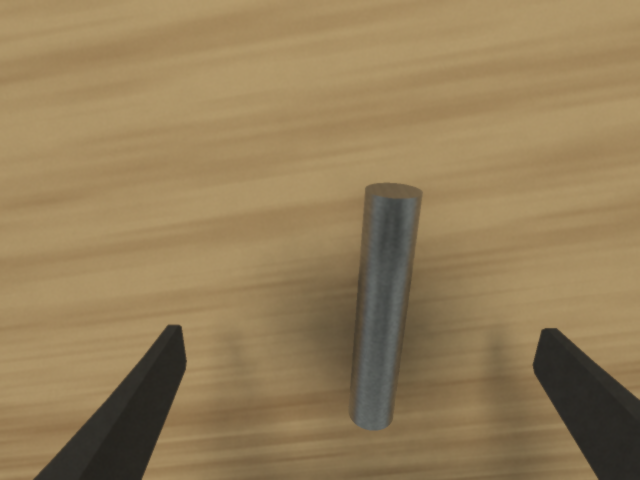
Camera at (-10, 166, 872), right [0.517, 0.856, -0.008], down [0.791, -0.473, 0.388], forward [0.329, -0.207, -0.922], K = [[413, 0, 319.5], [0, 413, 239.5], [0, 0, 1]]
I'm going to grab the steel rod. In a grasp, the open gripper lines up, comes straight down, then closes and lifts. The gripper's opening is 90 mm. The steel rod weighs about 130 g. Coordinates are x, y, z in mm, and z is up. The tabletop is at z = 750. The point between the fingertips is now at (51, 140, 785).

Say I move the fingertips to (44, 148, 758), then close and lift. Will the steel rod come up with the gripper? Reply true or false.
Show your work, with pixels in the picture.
Open fingertips: (217, 259) and (510, 262)
Their height above the table: 8 mm
Way in: clear.
The fingers overlap it by 9 mm from their tips.
Width at the pads: 16 mm
Once gripped, the pads press on it head-on.
Weight: about 130 g
Center of mass: (380, 314), 19 mm horizontally from the middle of where it's gripped
The pads can hold that.
Answer: true

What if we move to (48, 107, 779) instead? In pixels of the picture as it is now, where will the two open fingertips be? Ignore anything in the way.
(91, 371) and (408, 374)

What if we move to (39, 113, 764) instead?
(111, 310) and (403, 312)
